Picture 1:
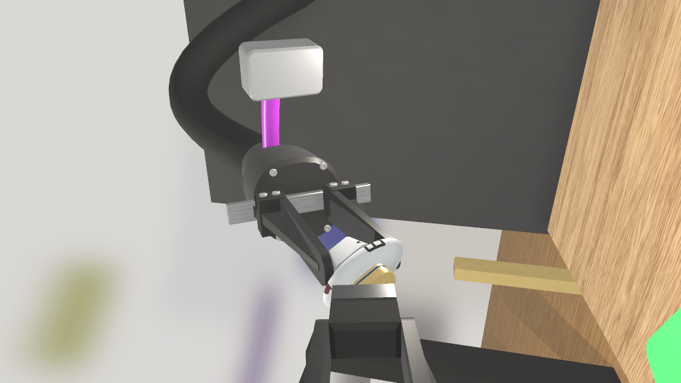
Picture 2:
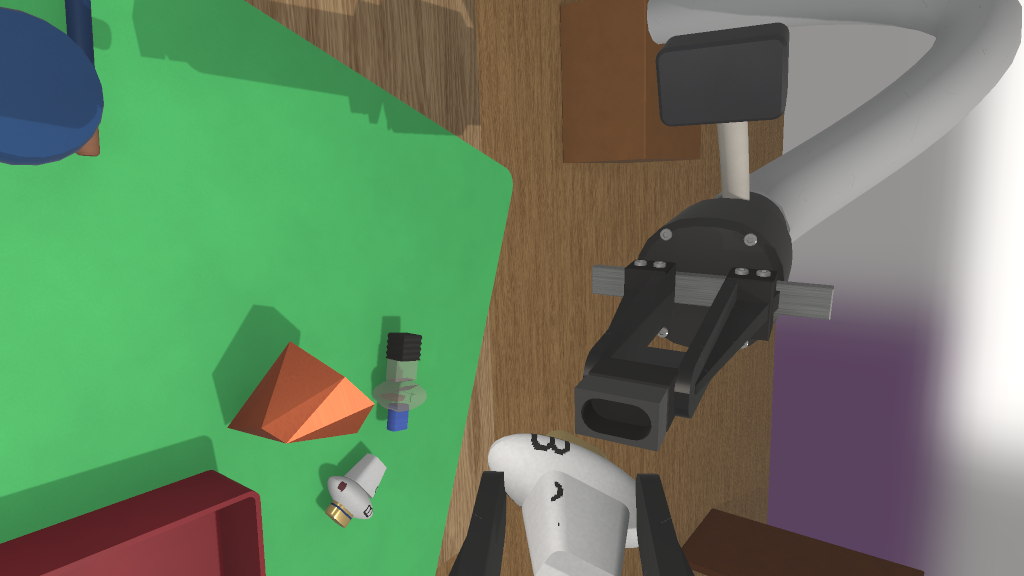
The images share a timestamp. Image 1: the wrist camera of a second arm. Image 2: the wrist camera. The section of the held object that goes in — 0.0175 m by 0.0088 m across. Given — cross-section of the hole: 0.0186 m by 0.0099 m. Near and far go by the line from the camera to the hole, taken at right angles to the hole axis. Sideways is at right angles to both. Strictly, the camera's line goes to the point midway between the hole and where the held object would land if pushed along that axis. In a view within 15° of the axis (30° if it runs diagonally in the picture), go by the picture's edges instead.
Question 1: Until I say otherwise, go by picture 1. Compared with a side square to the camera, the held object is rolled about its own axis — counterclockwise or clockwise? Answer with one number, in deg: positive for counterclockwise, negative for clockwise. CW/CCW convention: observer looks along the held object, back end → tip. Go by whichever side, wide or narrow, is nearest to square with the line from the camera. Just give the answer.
+5
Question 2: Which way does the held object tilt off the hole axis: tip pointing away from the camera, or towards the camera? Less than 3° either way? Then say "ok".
ok
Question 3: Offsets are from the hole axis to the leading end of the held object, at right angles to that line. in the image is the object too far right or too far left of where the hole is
too far right
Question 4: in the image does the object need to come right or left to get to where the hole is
left
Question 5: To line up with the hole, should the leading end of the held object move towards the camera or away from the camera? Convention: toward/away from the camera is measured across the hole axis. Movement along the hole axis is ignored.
Towards
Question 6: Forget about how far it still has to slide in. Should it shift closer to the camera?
Yes
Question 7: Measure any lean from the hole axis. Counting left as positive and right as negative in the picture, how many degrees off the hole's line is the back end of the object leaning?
22°
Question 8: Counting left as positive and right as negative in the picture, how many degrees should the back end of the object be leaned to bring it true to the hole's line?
-22°
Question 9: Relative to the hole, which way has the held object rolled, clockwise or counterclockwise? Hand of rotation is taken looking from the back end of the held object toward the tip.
Clockwise
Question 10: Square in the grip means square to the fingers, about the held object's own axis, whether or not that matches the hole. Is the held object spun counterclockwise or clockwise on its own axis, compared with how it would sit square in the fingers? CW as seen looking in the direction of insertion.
Clockwise
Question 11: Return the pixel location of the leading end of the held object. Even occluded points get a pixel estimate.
(378, 288)
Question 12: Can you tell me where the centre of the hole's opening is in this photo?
(363, 300)
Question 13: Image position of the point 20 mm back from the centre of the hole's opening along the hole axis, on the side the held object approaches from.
(362, 273)
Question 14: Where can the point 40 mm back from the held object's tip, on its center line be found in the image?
(343, 251)
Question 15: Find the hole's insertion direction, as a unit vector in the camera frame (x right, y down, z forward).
[-0.03, 0.30, -0.95]
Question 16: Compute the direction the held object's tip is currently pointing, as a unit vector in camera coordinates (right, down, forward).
[0.34, 0.24, -0.91]
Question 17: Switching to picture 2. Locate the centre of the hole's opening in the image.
(615, 419)
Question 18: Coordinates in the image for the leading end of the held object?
(573, 453)
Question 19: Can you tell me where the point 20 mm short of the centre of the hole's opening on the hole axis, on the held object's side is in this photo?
(588, 459)
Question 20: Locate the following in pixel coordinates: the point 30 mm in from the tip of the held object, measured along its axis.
(576, 540)
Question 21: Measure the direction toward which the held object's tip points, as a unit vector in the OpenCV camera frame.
[0.08, -0.31, 0.95]
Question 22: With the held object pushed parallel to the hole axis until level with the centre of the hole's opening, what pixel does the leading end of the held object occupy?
(593, 426)
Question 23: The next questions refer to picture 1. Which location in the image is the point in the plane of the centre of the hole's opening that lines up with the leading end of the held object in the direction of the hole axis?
(380, 308)
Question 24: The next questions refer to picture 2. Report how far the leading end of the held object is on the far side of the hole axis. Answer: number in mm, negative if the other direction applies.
+6.0
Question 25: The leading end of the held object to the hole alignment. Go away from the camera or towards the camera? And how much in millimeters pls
Towards, 6.0 mm
